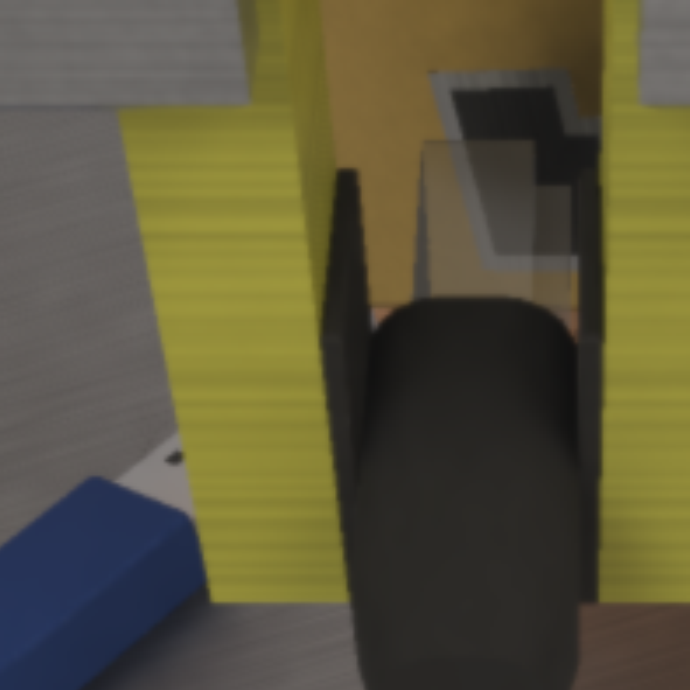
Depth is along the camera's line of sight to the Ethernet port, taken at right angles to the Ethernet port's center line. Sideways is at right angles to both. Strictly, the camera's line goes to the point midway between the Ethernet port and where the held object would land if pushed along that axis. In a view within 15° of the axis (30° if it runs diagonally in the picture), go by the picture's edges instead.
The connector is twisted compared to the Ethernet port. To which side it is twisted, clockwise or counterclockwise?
Clockwise
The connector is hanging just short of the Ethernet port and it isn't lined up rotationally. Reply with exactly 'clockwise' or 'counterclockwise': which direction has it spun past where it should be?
clockwise
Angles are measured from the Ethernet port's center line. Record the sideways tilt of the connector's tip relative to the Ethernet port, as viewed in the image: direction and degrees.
Left, 19°
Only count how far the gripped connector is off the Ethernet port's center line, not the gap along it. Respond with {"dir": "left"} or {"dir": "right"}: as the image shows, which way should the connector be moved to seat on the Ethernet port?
{"dir": "right"}
